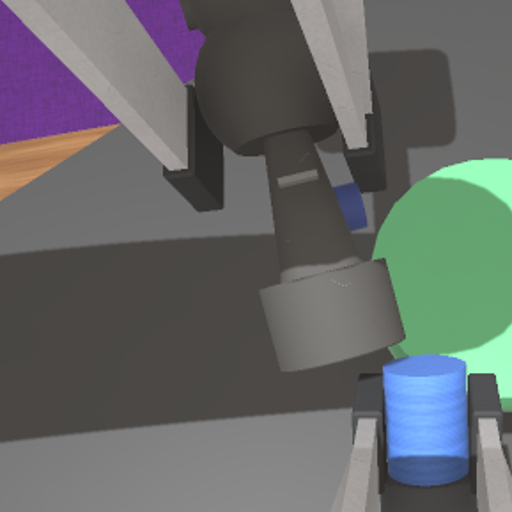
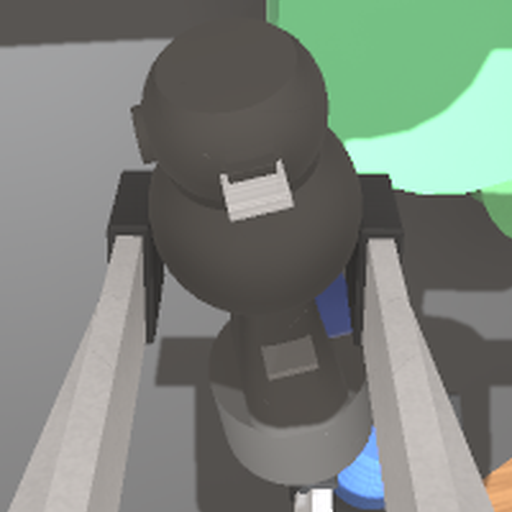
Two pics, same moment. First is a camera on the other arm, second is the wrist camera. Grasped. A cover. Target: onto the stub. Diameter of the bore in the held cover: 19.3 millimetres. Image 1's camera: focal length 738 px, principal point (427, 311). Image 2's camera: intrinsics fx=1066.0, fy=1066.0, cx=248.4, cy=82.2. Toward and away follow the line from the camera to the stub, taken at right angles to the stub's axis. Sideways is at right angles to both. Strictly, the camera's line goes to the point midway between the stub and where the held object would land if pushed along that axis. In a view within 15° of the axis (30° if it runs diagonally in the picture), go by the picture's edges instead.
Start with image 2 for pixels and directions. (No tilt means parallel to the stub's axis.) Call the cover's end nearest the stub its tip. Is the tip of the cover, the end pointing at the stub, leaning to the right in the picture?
Yes
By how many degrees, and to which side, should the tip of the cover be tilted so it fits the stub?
14° to the left
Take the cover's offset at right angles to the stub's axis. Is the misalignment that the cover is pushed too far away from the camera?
No
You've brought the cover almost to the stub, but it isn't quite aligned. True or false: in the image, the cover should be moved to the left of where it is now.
False
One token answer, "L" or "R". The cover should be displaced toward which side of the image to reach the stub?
R
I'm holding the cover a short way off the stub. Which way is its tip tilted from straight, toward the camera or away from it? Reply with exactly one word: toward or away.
toward
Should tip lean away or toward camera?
away
